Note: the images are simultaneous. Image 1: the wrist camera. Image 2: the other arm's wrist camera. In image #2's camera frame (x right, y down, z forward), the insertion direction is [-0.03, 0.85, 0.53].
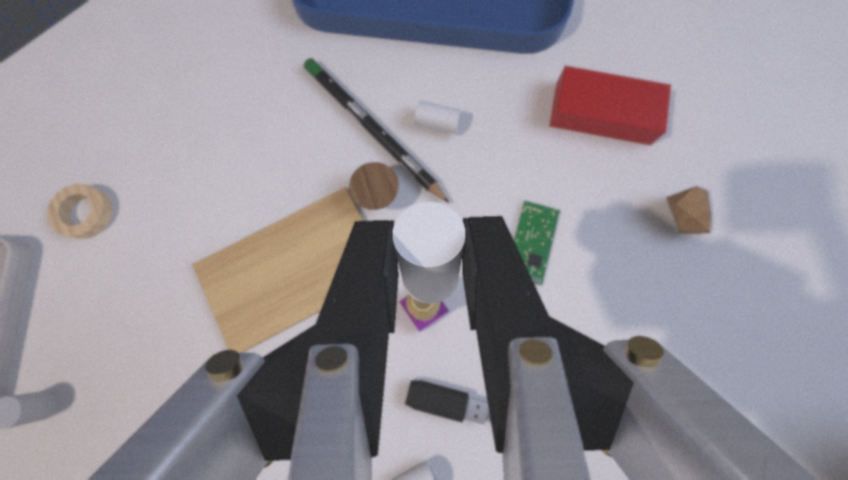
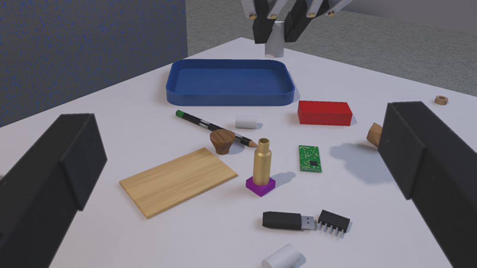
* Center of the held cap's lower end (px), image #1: (430, 276)
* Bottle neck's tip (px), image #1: (422, 300)
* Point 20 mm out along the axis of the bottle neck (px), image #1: (422, 296)
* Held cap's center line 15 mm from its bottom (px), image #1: (429, 255)
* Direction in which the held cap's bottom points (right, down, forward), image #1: [0.02, 0.40, 0.92]
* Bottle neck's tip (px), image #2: (263, 140)
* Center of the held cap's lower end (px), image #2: (274, 56)
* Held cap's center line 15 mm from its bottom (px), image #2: (274, 38)
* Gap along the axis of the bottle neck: 83.9 mm
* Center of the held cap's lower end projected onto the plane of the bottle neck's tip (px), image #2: (267, 140)
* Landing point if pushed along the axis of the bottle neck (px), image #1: (429, 299)
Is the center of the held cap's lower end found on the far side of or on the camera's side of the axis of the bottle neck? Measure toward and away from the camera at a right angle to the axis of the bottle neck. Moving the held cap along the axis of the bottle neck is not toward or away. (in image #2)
Far side
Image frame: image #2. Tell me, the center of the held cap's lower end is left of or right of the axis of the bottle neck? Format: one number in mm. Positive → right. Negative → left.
3.1
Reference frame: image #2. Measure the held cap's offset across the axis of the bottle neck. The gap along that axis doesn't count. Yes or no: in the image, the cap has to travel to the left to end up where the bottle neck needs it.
Yes
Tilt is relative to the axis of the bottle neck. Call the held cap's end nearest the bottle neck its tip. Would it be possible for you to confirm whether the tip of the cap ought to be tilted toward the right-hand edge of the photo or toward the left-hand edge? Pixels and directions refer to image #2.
It ought to be tilted toward the left-hand edge.
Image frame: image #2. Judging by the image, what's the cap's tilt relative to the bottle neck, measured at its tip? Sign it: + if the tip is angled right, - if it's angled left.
4°
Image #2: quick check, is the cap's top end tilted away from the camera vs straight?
yes
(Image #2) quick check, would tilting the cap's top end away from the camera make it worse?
yes
